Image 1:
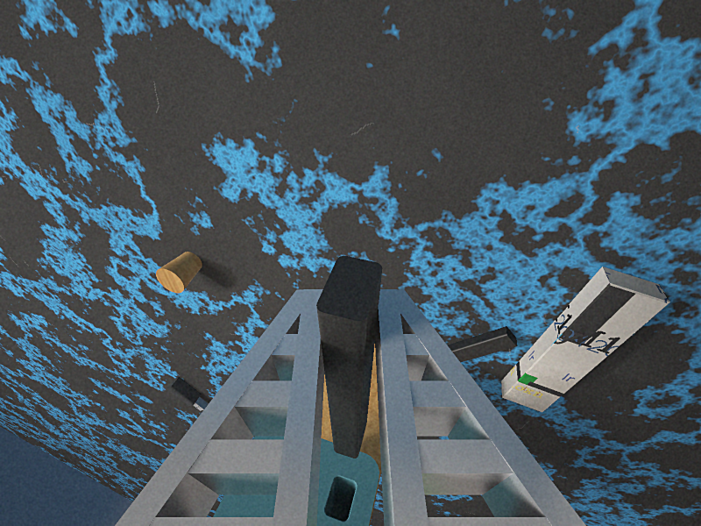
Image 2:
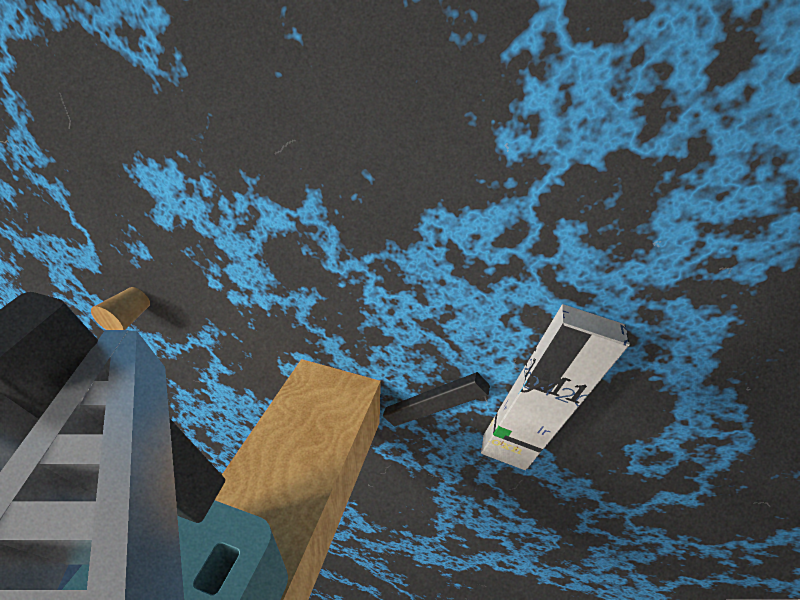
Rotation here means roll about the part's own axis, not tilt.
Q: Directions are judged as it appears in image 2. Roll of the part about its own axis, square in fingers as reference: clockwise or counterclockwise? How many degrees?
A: Clockwise, 17°
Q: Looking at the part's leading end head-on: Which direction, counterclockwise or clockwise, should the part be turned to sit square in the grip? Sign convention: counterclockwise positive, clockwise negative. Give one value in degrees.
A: -17
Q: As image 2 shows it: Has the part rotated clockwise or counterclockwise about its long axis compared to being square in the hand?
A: Clockwise
